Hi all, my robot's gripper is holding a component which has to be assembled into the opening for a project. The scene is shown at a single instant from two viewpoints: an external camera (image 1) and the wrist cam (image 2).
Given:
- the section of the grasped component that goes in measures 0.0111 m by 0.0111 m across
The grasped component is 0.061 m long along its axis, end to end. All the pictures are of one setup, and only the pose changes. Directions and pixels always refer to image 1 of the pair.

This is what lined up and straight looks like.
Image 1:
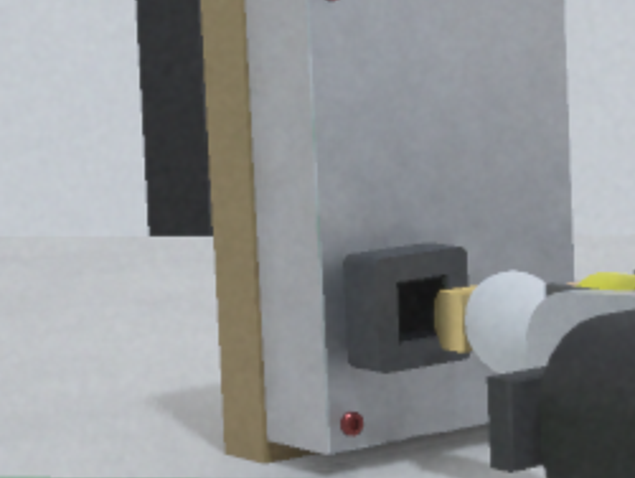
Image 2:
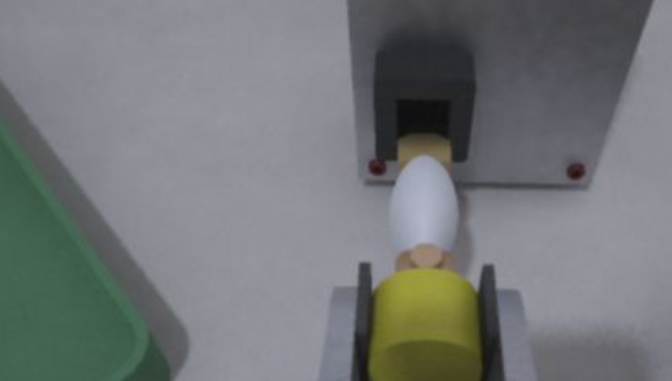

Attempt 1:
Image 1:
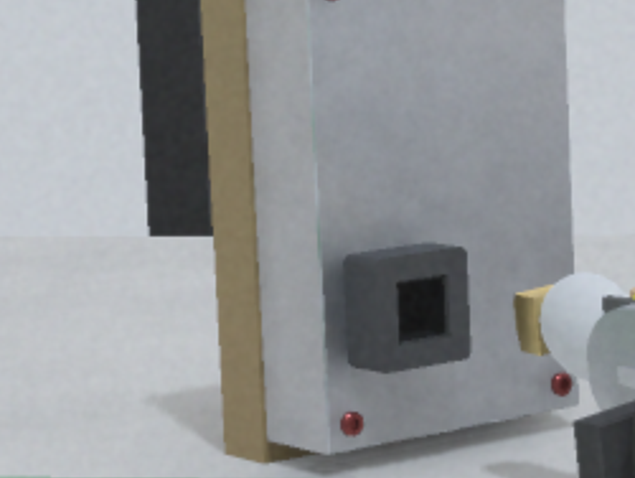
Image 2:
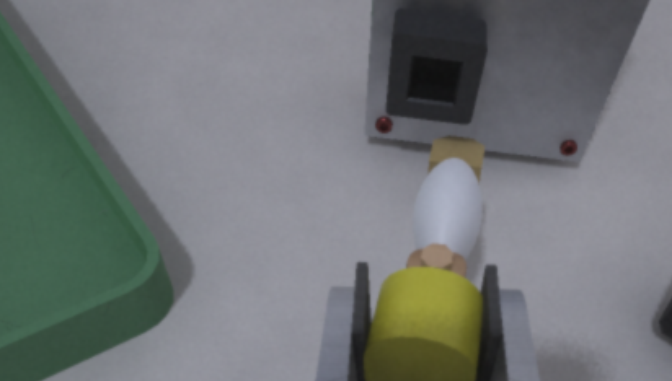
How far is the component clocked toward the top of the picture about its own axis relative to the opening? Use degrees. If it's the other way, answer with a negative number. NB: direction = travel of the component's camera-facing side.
-5

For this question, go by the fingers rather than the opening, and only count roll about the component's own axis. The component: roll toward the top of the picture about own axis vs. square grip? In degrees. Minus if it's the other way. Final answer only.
0

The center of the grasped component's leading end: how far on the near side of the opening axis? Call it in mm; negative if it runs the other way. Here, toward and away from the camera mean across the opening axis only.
-6.0

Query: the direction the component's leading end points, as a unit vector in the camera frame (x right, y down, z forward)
[-0.51, -0.10, 0.85]

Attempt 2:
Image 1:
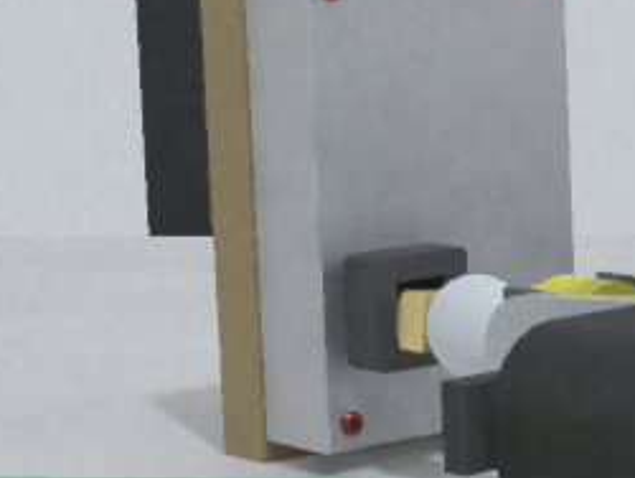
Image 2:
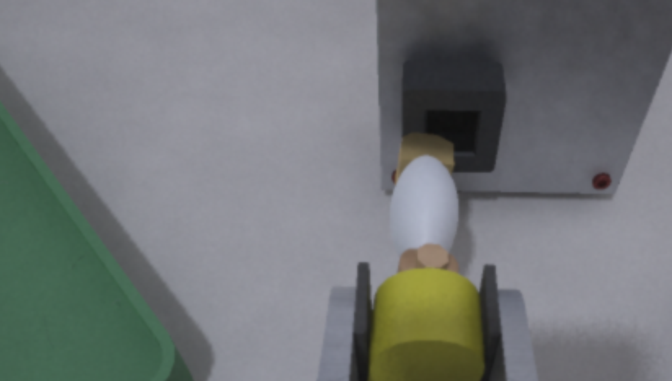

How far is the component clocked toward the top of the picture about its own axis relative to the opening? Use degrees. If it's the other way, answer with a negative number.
7

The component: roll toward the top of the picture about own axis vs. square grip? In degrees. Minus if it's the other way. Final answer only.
7

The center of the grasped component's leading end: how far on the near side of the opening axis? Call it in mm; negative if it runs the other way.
6.2

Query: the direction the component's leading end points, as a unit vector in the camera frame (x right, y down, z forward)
[-0.61, -0.08, 0.79]
